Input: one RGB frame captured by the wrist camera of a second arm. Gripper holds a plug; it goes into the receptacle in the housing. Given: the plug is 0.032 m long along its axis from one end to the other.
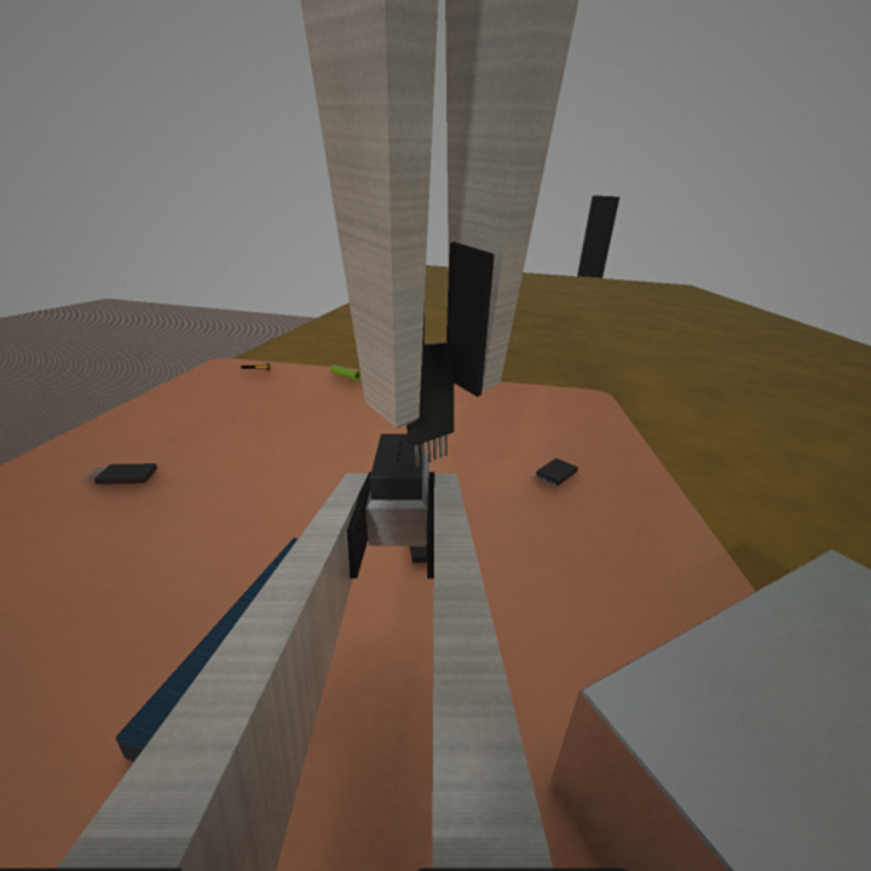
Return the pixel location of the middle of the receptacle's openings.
[399, 452]
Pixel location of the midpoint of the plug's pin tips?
[432, 460]
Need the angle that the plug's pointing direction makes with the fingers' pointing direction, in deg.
22
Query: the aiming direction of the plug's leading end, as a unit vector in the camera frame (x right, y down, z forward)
[0.02, 0.97, 0.25]
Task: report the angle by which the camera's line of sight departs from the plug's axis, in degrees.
72
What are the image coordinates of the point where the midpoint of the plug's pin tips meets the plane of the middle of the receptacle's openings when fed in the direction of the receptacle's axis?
[432, 464]
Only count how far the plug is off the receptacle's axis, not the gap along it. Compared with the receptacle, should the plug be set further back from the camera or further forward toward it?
Further back
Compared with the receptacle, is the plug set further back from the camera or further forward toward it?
Further forward
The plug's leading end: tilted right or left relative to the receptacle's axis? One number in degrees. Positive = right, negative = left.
1
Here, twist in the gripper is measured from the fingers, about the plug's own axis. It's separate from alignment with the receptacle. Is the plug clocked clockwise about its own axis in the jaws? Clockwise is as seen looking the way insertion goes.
No
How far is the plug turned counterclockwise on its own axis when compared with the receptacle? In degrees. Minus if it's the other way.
-39
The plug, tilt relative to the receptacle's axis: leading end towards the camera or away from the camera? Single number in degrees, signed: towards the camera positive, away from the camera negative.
12
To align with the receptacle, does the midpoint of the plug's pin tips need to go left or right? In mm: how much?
9.5 mm left
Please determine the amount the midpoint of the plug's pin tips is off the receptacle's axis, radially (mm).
11.9
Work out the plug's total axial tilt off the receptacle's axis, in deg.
12
